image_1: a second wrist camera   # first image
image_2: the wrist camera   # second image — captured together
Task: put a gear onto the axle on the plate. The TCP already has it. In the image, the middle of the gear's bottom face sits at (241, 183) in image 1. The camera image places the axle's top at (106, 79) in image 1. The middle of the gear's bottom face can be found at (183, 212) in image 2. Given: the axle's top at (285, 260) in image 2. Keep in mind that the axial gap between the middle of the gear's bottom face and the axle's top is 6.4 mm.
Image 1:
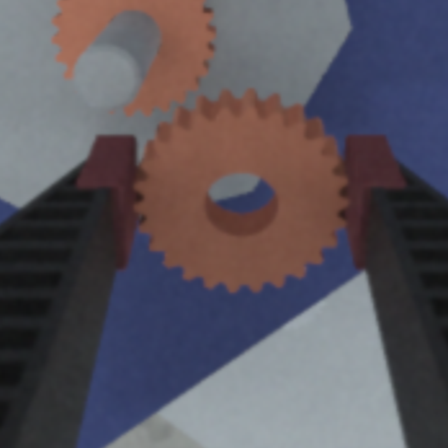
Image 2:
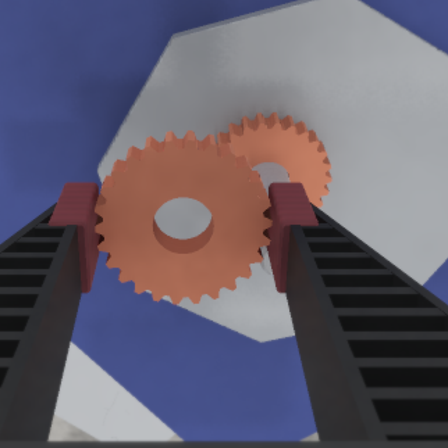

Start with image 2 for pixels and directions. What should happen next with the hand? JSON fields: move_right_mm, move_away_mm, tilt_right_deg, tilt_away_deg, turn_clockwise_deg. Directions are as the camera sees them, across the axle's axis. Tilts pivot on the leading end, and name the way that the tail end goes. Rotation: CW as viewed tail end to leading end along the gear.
{"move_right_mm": 21.5, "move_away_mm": 20.4, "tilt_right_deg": -2, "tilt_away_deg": 9, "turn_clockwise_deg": 0}
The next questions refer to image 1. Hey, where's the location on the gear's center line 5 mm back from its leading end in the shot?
(241, 197)
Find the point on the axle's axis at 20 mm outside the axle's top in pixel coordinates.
(85, 110)
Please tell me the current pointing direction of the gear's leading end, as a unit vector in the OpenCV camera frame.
[0.01, -0.46, 0.89]
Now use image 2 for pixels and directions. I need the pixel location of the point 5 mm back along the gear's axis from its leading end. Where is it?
(183, 221)
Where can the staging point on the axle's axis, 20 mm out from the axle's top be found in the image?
(298, 315)
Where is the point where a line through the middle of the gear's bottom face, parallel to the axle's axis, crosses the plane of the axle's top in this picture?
(183, 197)
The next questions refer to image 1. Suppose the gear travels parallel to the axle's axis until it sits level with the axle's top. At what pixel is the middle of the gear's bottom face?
(241, 170)
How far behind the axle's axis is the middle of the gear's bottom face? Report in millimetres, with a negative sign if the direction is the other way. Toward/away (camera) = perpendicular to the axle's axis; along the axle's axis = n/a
10
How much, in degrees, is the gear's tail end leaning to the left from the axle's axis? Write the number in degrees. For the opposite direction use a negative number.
-2
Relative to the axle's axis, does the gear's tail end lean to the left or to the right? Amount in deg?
Right, 2°
